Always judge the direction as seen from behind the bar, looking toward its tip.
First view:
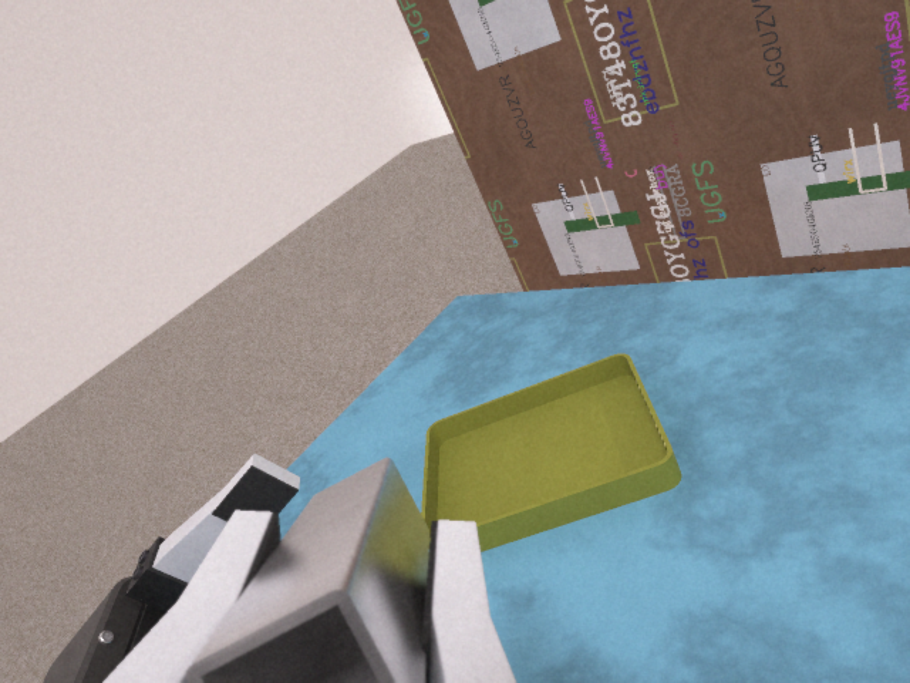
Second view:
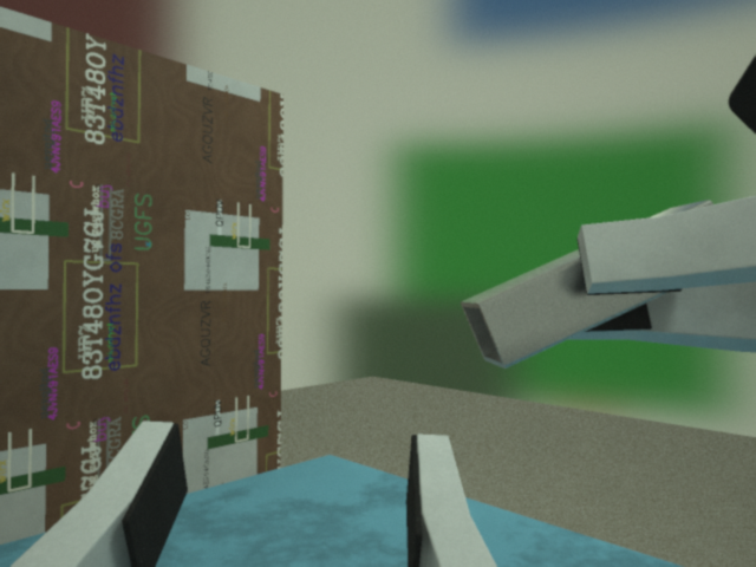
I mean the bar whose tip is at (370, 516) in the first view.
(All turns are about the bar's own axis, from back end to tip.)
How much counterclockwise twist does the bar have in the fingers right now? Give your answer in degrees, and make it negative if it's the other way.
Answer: 30
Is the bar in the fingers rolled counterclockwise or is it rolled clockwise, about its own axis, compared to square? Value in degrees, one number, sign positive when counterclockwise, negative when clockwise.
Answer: 30
